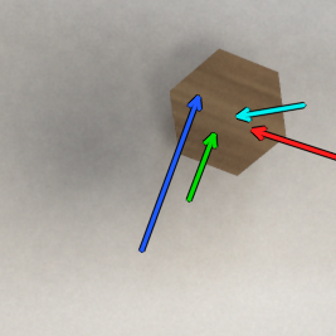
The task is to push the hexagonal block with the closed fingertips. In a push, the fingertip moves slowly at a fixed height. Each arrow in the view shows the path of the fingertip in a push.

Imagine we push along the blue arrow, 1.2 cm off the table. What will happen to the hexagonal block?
It slides, and turns clockwise by about 40° (seen from above).
